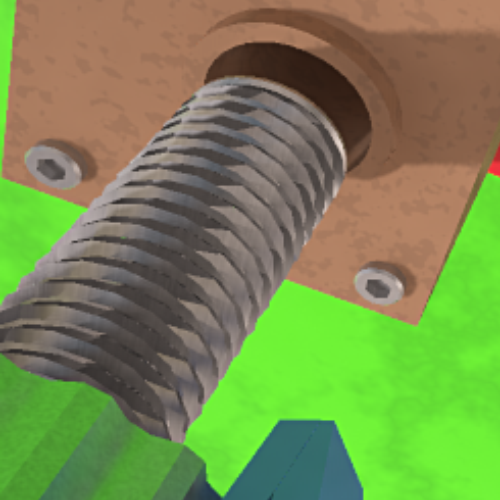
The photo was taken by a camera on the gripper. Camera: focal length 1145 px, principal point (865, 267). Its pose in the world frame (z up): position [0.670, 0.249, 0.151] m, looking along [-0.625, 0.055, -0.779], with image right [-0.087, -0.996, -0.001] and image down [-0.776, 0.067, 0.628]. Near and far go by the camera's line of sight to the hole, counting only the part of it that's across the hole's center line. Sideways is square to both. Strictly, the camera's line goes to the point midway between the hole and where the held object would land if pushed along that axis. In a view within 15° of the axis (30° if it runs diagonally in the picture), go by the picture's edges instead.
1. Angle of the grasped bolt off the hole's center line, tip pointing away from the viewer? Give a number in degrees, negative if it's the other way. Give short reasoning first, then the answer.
If it were straight, the grasped bolt would be seen about 42° from end-on
It's seen about 42° from end-on
Its rear end leans 42 - 42 = 0°
=> 0
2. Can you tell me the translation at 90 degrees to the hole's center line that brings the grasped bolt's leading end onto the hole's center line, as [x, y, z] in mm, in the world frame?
[0.1, -0.1, 0.0]
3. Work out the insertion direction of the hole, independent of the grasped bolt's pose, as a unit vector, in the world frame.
[0.00, 0.00, -1.00]
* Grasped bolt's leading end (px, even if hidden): (268, 142)
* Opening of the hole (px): (288, 114)
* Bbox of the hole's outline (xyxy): [203, 42, 371, 180]
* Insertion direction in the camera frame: [0.00, -0.63, 0.78]
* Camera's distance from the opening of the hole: 13.2 cm
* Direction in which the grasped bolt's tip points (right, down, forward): [0.00, -0.63, 0.78]
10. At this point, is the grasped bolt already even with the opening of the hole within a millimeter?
No
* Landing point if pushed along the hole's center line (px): (288, 115)
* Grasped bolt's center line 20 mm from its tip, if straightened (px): (173, 269)
